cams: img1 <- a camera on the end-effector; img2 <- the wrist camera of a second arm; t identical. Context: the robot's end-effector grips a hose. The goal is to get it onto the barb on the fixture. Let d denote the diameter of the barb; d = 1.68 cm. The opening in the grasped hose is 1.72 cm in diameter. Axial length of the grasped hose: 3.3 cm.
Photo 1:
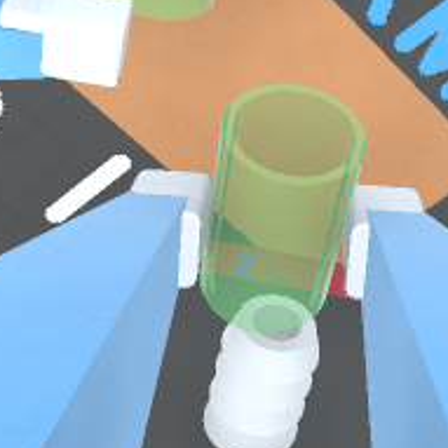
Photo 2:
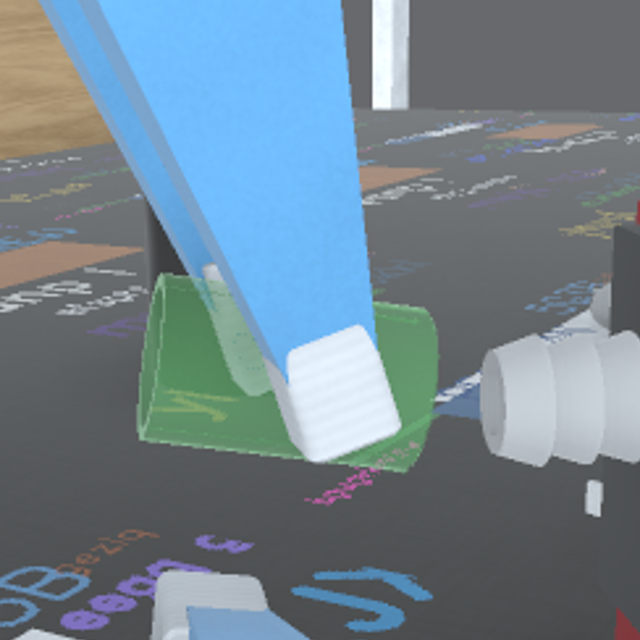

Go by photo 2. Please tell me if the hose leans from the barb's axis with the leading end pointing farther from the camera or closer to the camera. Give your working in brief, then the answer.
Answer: If it were straight, the hose would be seen about 79° from end-on
It's seen about 74° from end-on
Its back end leans 79 - 74 = 5° closer to the camera, so its leading end points farther from the camera
Answer: farther

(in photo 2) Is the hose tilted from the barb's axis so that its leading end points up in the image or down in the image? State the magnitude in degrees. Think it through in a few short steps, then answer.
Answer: Leading end at [413, 389]
30 mm back along its center line: [172, 359]
If it were straight, that would be at [169, 399]
The difference has a component of 39.5 px up in the image
At about 8.27 px/mm, that's 39.5 / 8.27 = 4.8 mm
Its back end leans asin(4.8 / 30) = 9° that way, so its leading end points down in the image
Answer: down, 9°

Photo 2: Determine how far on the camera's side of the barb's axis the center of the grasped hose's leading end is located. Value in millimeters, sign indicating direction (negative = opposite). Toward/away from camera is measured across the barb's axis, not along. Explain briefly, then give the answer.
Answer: Photo 2: leading end at [413, 389], barb at [492, 402]
Photo 1: leading end at [264, 280], barb at [277, 322]
Let g be the gap along the axis, d the offset away from photo 2's camera, and s the offset downward in photo 2
s ≈ -2.0 mm
In photo 2 it looks 9.4 mm out along the axis: 0.97 g + 0.24 d = 9.4
In photo 1 it looks -3.7 mm across the axis (right is positive): 0.93 d - 0.38 s = -3.7
Solving: g = 10.9 mm, d = -4.8 mm
Answer: 4.8

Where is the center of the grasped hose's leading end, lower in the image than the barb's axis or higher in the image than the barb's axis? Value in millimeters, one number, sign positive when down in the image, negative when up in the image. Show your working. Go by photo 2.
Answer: Leading end at [413, 389], barb at [492, 402]
Gap along the axis ≈ 10.9 mm
Pushed straight on, it lands at [501, 386]
Its miss has a component of 15.7 px up in the image
Scale that way ≈ 8.02 px/mm
Offset = 15.7 / 8.02 = 2.0 mm
Answer: -2.0
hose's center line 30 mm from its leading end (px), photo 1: [292, 145]
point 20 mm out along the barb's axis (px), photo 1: [302, 228]
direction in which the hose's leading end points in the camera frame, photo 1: [-0.19, 0.76, 0.62]
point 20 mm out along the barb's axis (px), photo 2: [335, 408]
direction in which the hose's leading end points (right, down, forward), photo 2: [0.98, 0.12, 0.13]
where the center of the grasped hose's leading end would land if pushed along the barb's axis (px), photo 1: [251, 331]

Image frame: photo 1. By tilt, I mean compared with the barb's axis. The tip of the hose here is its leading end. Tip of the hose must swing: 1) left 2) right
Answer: 1
